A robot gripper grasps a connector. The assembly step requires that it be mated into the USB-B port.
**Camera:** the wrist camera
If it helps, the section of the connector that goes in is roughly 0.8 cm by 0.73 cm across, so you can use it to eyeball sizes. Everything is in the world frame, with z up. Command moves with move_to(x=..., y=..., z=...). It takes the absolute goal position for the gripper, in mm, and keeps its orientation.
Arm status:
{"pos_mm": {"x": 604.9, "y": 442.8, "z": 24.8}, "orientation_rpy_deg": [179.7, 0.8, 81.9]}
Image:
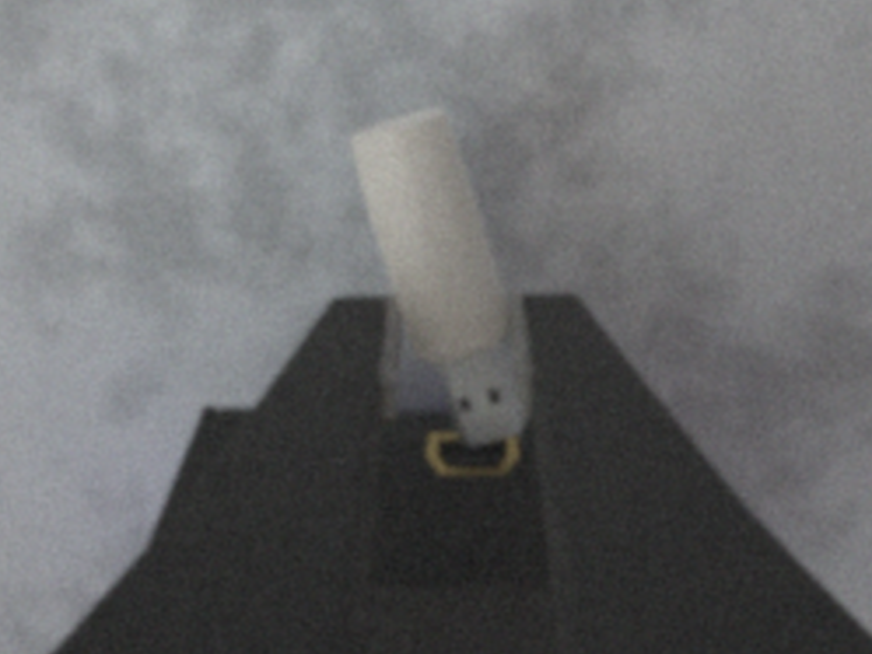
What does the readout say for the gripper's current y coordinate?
442.8 mm
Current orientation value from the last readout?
[179.7, 0.8, 81.9]
